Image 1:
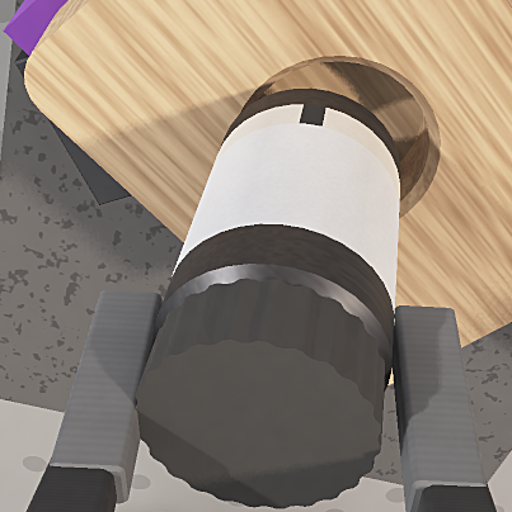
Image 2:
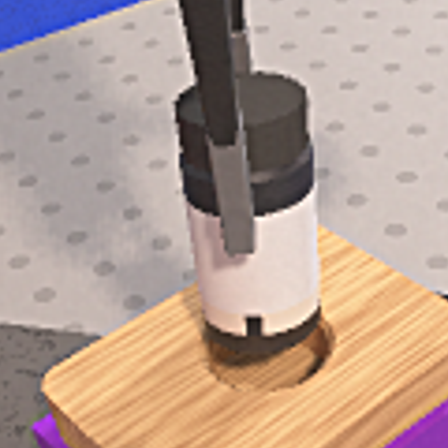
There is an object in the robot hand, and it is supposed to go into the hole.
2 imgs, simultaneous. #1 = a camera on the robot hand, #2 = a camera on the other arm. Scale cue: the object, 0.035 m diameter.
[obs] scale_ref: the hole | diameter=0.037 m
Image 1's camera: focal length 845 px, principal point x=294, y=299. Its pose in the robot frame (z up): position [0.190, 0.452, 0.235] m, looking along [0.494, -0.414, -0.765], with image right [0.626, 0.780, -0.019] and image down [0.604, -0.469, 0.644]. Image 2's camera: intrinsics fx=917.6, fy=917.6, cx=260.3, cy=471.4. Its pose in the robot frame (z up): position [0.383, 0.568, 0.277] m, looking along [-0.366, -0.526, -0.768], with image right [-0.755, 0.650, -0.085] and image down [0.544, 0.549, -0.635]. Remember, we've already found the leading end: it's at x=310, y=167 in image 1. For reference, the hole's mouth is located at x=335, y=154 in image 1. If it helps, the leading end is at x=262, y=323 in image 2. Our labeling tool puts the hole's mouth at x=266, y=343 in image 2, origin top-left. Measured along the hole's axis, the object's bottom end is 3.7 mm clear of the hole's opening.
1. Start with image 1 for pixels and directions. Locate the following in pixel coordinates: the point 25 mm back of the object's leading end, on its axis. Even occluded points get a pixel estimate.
x=295, y=242

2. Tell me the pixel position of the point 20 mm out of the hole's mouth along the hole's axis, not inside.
x=337, y=211

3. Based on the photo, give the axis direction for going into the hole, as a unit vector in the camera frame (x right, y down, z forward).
[0.02, -0.64, 0.76]

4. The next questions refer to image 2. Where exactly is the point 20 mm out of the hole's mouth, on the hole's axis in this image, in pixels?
x=261, y=291

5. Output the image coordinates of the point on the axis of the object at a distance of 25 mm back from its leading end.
x=255, y=250

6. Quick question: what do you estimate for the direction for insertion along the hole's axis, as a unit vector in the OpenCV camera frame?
[0.08, 0.64, 0.77]

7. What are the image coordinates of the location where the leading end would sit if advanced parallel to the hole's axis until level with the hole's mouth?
x=263, y=332

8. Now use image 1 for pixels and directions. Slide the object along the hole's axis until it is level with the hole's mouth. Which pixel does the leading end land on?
x=310, y=157

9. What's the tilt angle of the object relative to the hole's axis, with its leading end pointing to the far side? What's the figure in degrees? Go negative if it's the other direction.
0

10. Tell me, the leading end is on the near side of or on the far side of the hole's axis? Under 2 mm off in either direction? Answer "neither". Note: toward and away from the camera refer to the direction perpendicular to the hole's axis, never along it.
neither

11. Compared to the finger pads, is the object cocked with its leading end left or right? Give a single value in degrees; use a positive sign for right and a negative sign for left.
6

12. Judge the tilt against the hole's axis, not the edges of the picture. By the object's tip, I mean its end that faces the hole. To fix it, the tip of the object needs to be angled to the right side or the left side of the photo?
It needs to be angled to the left side.

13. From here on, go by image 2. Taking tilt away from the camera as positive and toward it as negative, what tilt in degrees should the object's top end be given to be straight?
-6°

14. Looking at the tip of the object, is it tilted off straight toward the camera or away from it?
Toward
